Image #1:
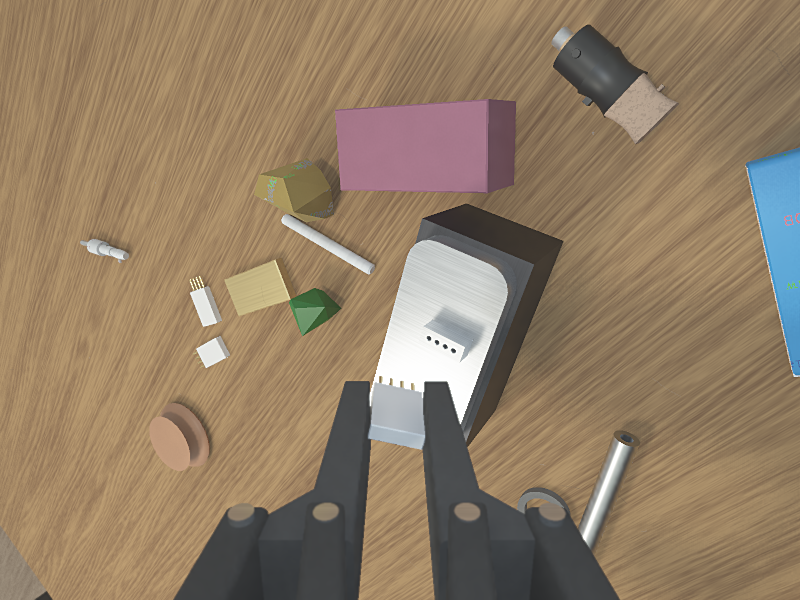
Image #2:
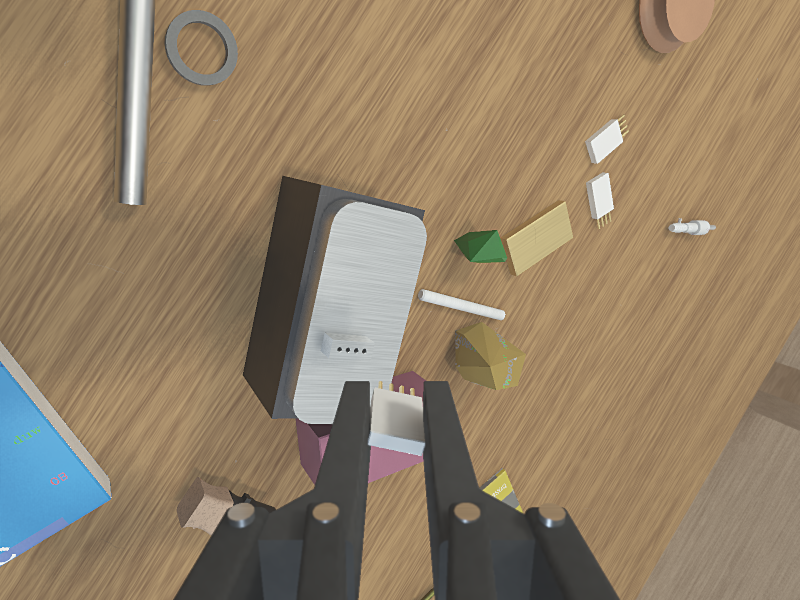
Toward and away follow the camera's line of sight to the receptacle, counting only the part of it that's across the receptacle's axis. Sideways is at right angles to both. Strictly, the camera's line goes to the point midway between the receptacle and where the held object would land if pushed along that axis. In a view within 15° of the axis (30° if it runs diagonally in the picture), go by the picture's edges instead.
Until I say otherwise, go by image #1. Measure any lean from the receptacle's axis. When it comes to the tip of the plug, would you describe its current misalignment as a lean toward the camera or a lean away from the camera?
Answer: Away
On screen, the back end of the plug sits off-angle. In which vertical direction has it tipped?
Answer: Down
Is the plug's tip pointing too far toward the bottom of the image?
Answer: No
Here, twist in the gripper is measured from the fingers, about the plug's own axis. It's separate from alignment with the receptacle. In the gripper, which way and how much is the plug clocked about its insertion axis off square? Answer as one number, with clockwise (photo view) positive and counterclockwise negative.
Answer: 13°
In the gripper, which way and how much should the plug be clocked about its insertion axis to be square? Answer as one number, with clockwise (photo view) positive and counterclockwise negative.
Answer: -13°
